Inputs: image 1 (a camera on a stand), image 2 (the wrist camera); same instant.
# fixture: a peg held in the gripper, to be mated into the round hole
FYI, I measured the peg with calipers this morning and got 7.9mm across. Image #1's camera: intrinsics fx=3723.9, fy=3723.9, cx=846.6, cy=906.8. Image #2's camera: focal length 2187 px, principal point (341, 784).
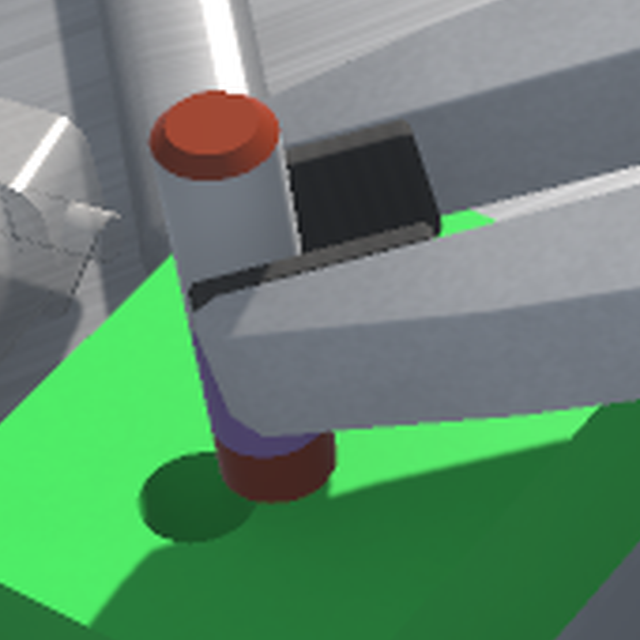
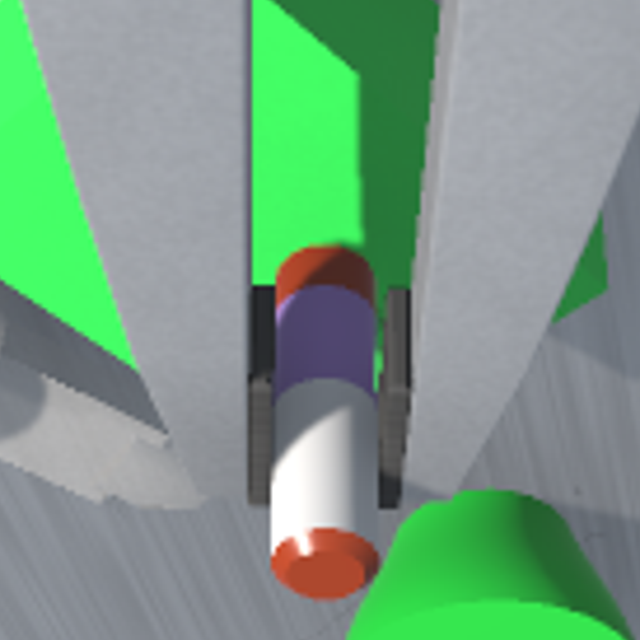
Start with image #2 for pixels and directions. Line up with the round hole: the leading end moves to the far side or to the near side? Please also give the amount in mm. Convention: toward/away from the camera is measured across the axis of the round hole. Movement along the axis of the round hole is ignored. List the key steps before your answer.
Image #2: leading end at (325, 272), round hole at (332, 320)
Image #1: leading end at (280, 470), round hole at (198, 497)
Let g be the gap along the axis, d the offset away from image #2's camera, and s the offset to the right in image #2
s ≈ -0.6 mm
In image #2 it looks -3.8 mm out along the axis: 0.72 g + 0.69 d = -3.8
In image #1 it looks 5.8 mm across the axis (right is positive): -1.0 d - 0.06 s = 5.8
Solving: g = 0.2 mm, d = -5.8 mm
Answer: far side, 5.8 mm
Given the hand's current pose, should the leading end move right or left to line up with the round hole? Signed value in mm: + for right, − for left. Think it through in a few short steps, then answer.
Leading end at (325, 272), round hole at (332, 320)
Gap along the axis ≈ 0.2 mm
Pushed straight in, it lands at (325, 270)
Its miss has a component of 7.4 px left
Scale that way ≈ 12.35 px/mm
Offset = 7.4 / 12.35 = 0.6 mm
Answer: 0.6
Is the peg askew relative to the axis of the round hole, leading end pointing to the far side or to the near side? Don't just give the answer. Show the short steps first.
If it were straight, the peg would be seen about 45° from end-on
It's seen about 43° from end-on
Its back end leans 45 - 43 = 2° to the near side, so its leading end points to the far side
Answer: far side
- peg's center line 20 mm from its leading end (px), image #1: (237, 254)
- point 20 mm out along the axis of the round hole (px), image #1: (139, 282)
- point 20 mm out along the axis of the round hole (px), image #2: (331, 512)
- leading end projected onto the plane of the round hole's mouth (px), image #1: (281, 473)
